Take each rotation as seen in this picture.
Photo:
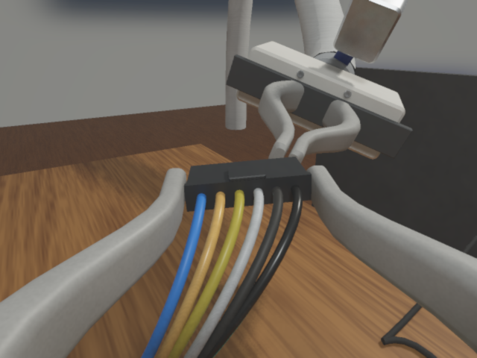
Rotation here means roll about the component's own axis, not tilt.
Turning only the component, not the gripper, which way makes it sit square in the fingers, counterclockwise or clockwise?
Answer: clockwise
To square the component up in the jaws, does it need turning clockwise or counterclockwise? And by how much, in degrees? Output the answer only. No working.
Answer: clockwise, 4°
